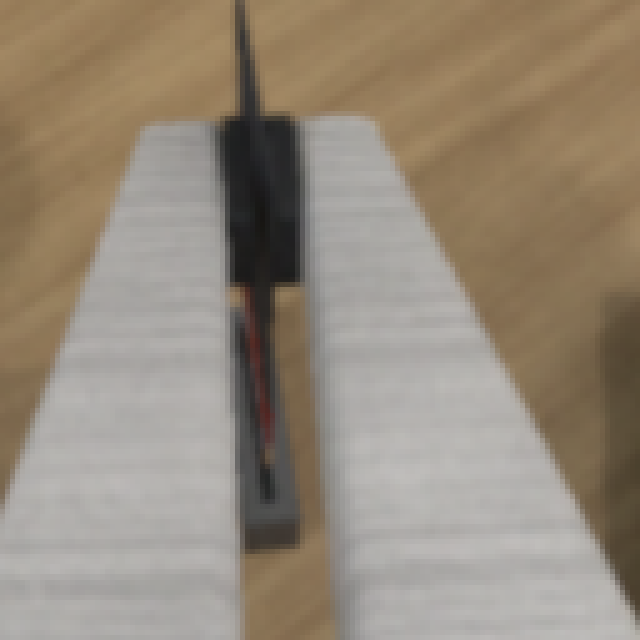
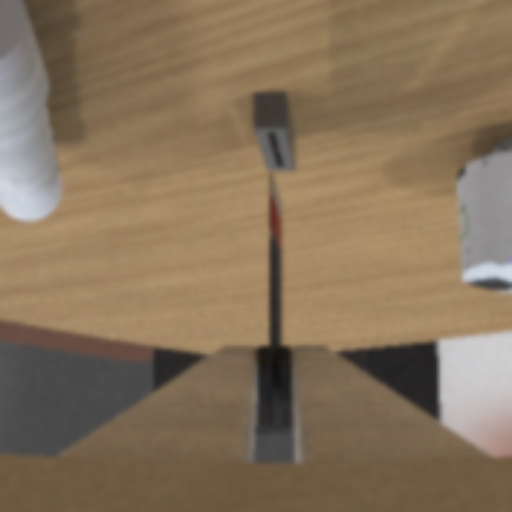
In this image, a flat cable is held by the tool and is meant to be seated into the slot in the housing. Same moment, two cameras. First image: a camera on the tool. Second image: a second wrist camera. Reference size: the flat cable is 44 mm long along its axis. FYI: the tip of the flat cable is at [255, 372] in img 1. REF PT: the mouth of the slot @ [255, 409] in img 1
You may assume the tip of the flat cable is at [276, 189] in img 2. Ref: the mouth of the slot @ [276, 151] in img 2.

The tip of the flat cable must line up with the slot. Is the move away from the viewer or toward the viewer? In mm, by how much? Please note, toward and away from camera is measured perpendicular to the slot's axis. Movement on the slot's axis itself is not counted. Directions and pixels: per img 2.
0 mm
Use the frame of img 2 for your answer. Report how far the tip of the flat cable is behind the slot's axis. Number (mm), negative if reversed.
0
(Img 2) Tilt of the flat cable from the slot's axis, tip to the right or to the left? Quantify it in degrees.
0°
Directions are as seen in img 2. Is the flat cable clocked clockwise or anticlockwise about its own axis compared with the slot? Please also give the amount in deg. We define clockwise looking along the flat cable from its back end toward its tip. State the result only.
0°
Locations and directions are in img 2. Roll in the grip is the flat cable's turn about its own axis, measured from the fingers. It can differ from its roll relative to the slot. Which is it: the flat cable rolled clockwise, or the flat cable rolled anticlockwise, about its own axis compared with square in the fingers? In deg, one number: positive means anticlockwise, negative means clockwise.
5
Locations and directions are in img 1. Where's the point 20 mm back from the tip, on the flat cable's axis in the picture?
[255, 257]
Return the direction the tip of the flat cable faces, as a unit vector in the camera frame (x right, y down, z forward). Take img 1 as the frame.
[0.02, 0.57, 0.82]
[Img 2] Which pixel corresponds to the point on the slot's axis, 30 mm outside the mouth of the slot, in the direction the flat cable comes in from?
[276, 311]
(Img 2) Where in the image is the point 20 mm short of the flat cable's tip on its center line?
[276, 296]
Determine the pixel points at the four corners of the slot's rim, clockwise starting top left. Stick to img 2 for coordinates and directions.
[267, 133], [274, 133], [283, 168], [277, 168]
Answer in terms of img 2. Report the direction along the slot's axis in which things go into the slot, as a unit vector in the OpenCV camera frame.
[0.00, -0.95, 0.32]
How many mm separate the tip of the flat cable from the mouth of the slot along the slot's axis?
7 mm
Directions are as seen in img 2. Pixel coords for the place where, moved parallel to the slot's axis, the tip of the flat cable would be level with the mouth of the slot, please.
[276, 151]
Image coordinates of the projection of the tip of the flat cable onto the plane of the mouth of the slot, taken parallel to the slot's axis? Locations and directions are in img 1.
[255, 408]
